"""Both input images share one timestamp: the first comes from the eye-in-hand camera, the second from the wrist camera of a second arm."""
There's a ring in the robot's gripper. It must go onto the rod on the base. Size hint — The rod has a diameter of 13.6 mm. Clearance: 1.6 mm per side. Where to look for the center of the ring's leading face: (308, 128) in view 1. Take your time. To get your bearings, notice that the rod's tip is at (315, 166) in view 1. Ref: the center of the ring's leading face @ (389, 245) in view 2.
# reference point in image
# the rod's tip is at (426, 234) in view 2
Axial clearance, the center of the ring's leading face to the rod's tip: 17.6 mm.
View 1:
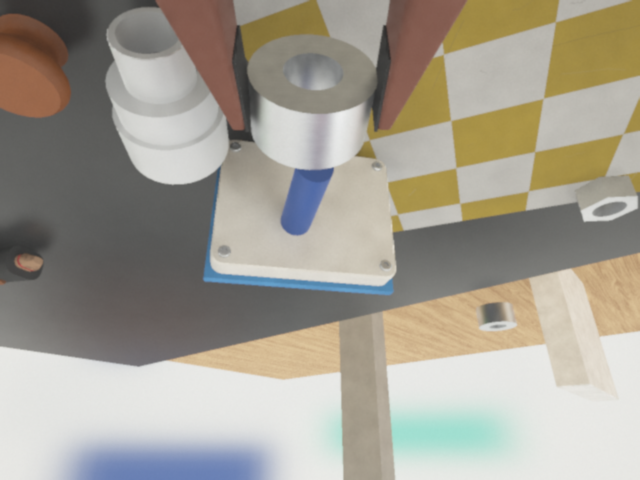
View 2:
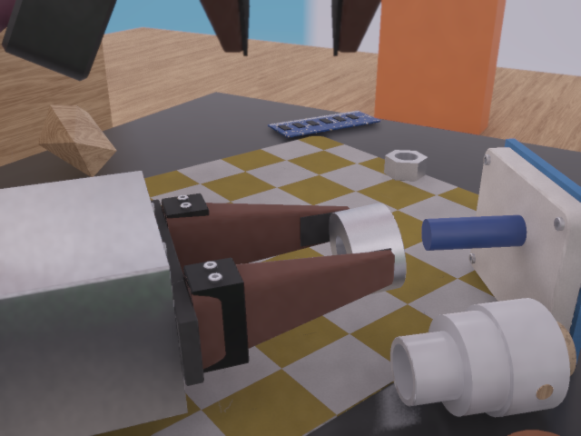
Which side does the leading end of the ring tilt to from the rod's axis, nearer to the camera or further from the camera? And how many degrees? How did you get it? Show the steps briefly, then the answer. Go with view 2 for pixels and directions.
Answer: If it were straight, the ring would be seen about 76° from end-on
It's seen about 72° from end-on
Its tail end leans 76 - 72 = 4° nearer to the camera, so its leading end points further from the camera
Answer: 4° further

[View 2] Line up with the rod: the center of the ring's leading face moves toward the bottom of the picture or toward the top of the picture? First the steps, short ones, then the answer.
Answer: Leading end at (389, 245), rod at (426, 234)
Gap along the axis ≈ 17.6 mm
Pushed straight on, it lands at (430, 243)
Its miss has a component of 8.6 px toward the bottom of the picture
Scale that way ≈ 2.39 px/mm
Offset = 8.6 / 2.39 = 3.6 mm
Answer: Up

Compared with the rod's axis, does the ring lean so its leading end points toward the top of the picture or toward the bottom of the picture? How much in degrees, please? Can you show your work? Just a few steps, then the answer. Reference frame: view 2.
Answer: Leading end at (389, 245)
10 mm back along its center line: (366, 250)
If it were straight, that would be at (365, 246)
The difference has a component of 4.2 px toward the bottom of the picture
At about 2.44 px/mm, that's 4.2 / 2.44 = 1.7 mm
Its tail end leans asin(1.7 / 10) = 10° that way, so its leading end points toward the top of the picture
Answer: 10° up

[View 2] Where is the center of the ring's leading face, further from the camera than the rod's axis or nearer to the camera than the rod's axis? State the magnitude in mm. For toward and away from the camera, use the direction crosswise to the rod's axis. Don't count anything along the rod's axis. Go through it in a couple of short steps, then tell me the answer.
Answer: View 2: leading end at (389, 245), rod at (426, 234)
View 1: leading end at (308, 128), rod at (315, 166)
Let g be the gap along the axis, d the offset away from view 2's camera, and s the offset downward in view 2
s ≈ 3.6 mm
In view 2 it looks 15.3 mm out along the axis: 0.95 g + 0.31 d = 15.3
In view 1 it looks -6.0 mm across the axis (right is positive): 0.72 d - 0.7 s = -6.0
Solving: g = 17.7 mm, d = -4.8 mm
Answer: 4.8 mm nearer
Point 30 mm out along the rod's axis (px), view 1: (337, 104)
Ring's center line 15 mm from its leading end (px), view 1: (311, 87)
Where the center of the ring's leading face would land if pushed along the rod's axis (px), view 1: (298, 162)
